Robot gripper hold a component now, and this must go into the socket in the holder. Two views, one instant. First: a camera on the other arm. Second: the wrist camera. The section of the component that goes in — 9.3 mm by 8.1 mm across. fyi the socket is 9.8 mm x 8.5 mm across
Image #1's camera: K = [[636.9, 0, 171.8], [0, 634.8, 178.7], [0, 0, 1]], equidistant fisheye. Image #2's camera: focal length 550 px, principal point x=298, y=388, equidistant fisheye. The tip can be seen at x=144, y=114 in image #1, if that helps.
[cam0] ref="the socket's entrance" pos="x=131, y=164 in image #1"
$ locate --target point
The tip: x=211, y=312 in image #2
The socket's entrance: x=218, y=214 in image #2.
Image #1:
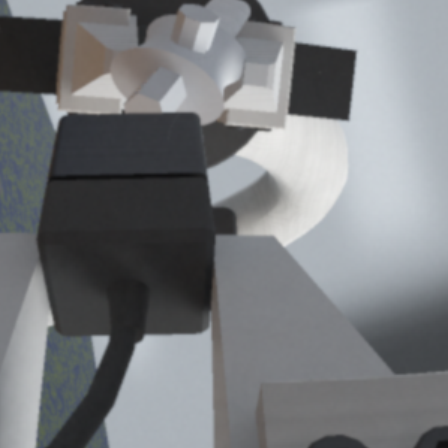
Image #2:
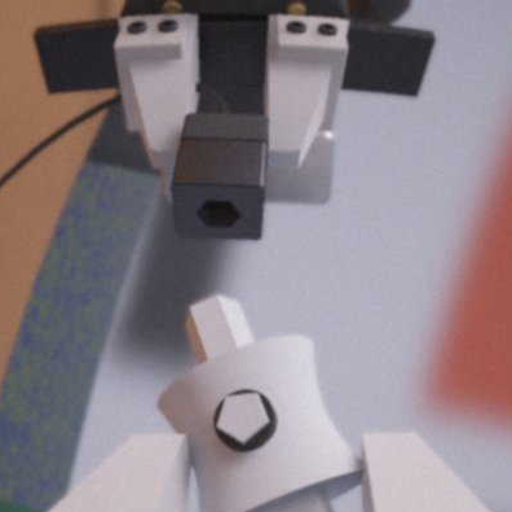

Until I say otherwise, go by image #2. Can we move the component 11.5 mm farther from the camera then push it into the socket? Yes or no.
No. Tilt the component's rear end 21° left and 6° farther from the camera, pivoting on its tip. Turn it 15° clockwise, as seen from its rear end. Then make that move, and slide it straight in.
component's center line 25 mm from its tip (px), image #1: x=184, y=64
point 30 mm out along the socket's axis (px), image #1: x=134, y=64
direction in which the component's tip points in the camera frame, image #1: [-0.32, 0.53, -0.78]
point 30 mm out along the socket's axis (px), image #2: x=205, y=340
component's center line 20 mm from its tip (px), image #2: x=251, y=420
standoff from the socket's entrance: 31.1 mm
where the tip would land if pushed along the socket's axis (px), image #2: x=225, y=176
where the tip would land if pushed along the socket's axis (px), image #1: x=144, y=224

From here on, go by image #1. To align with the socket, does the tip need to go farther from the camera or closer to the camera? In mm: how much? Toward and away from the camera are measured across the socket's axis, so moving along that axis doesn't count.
11.4 mm closer

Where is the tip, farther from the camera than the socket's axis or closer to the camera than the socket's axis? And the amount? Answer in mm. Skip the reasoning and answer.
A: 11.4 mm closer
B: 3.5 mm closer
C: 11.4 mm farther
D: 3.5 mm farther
C
